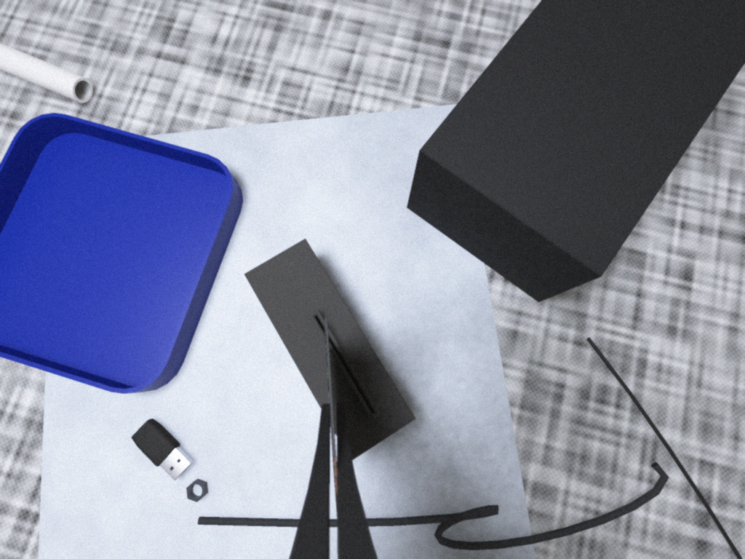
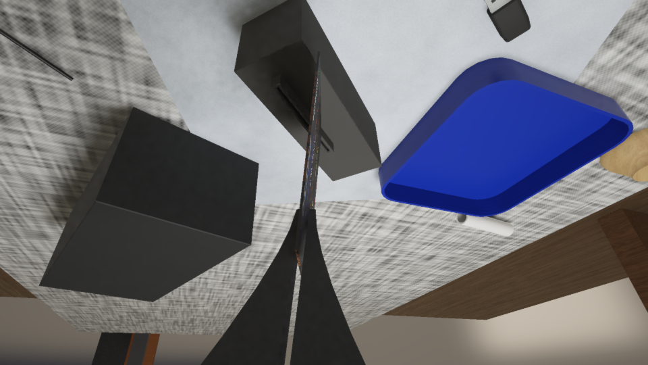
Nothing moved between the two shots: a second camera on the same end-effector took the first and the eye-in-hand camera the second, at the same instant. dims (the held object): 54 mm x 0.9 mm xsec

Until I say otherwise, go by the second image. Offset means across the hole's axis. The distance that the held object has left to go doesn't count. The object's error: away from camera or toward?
Toward the camera.
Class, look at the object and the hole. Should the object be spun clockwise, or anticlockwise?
anticlockwise
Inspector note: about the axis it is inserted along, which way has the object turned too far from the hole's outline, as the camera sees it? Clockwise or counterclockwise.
clockwise
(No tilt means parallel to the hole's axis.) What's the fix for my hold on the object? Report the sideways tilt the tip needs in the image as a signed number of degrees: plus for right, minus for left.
-6°
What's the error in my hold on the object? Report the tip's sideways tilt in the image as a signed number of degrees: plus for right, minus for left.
6°
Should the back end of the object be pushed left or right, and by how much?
Right, 6°
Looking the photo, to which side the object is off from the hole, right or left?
Right
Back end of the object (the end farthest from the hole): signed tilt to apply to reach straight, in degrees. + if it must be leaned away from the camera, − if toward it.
-3°
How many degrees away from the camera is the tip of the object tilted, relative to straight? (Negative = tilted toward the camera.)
-3°
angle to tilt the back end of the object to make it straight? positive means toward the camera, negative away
+3°
